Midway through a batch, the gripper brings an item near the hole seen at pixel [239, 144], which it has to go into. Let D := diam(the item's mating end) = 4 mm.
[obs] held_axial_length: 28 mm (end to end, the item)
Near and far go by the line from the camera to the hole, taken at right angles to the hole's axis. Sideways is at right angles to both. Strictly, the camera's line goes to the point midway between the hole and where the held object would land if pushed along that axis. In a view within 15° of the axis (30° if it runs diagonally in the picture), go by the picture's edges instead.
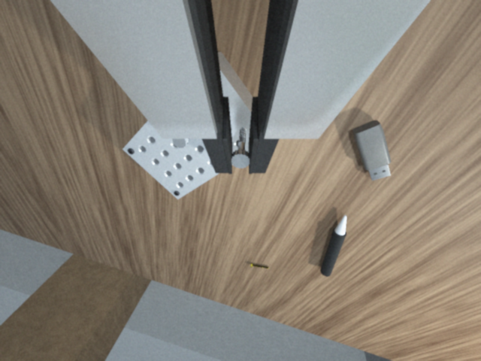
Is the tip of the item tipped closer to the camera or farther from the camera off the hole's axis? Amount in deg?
7 degrees closer
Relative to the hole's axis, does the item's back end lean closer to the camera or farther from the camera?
farther
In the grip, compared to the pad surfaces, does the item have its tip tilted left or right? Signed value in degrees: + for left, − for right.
-3
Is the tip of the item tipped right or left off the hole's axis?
left
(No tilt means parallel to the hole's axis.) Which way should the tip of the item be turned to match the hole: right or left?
Right
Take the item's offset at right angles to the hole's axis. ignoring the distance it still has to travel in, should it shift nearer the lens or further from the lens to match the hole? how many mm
further from the lens, 13.1 mm
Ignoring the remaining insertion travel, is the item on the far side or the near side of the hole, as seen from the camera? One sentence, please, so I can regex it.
It is on the near side.
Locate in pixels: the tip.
(242, 130)
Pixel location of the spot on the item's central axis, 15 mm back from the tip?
(241, 145)
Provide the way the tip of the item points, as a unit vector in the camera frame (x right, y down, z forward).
[0.05, -0.73, 0.68]
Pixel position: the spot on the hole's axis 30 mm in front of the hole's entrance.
(228, 167)
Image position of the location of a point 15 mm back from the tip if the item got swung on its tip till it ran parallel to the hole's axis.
(237, 140)
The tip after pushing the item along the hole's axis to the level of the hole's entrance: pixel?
(245, 126)
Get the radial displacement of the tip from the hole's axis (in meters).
0.0132
